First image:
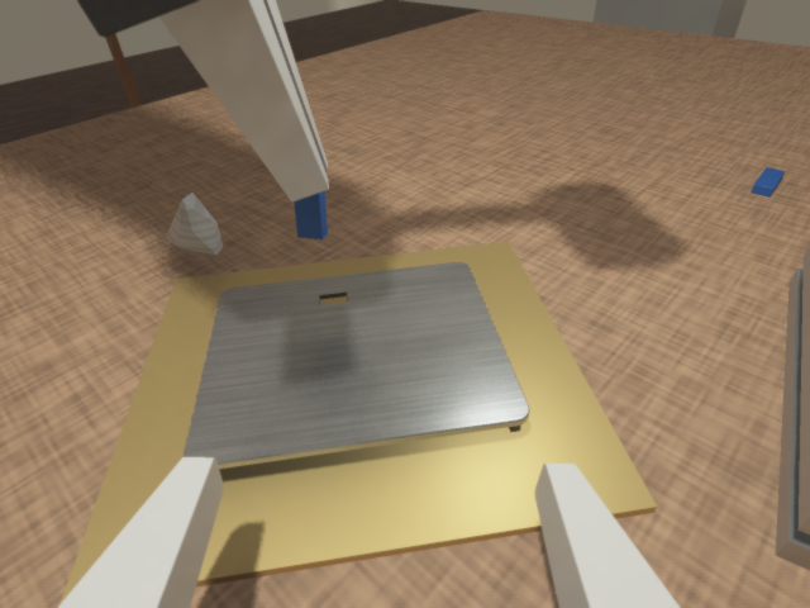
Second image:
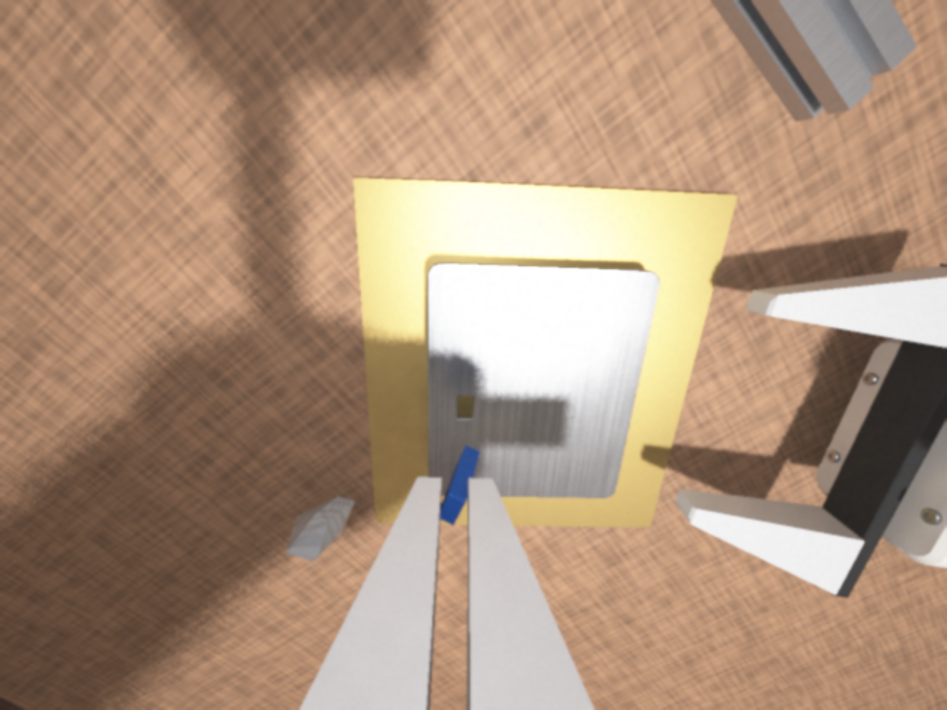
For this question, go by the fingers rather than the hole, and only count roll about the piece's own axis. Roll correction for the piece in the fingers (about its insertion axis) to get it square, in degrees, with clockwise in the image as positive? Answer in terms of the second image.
-21°
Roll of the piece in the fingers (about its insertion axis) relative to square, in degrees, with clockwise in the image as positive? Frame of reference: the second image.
21°
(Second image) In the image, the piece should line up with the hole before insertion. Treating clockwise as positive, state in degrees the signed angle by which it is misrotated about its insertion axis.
+21°
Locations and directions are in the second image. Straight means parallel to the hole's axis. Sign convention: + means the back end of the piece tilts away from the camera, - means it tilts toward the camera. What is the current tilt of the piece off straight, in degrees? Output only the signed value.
-5
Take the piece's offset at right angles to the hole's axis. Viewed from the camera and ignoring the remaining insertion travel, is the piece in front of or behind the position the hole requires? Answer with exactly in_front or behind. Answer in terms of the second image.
behind
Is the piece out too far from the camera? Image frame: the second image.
Yes
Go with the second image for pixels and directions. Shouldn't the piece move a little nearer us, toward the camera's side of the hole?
Yes
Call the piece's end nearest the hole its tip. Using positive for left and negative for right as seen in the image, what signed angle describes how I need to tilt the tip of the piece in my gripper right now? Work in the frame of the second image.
10°
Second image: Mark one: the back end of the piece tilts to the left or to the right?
left
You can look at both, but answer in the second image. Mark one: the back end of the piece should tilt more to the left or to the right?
right
